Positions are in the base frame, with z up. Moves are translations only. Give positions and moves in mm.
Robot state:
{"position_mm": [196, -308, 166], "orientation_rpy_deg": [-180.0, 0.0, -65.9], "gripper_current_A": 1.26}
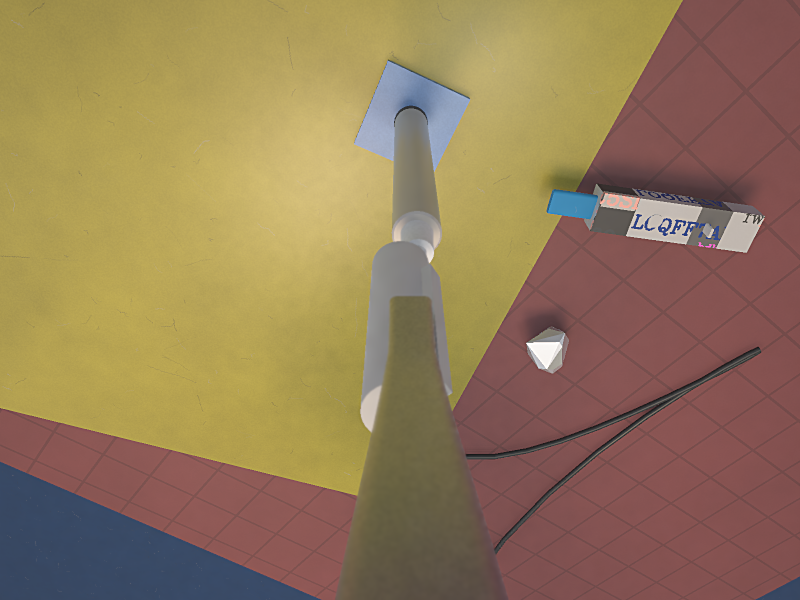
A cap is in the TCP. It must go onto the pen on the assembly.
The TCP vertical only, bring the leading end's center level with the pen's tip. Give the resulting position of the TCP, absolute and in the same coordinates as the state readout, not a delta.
[196, -308, 165]

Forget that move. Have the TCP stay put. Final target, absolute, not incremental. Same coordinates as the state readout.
[196, -308, 166]
